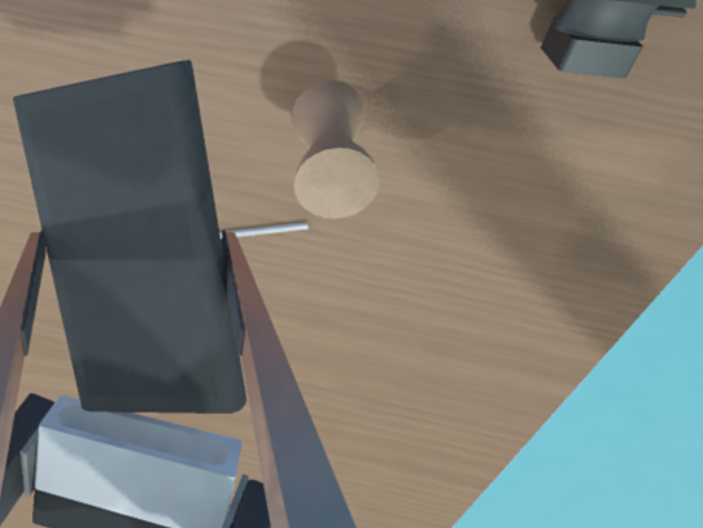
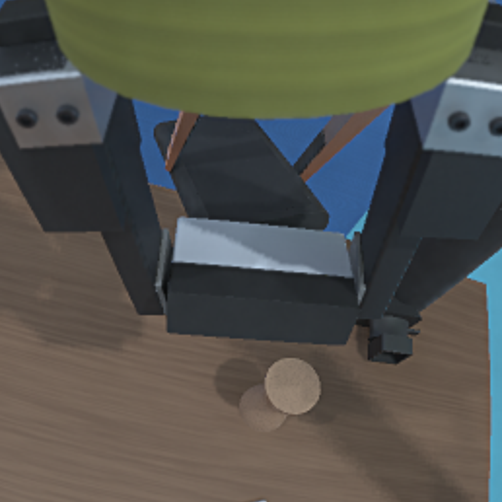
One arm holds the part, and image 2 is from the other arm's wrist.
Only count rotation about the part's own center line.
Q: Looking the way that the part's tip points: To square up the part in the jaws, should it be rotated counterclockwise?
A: Yes

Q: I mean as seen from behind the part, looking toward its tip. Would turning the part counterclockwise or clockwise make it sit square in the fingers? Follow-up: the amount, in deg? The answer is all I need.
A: Counterclockwise, 22.6°
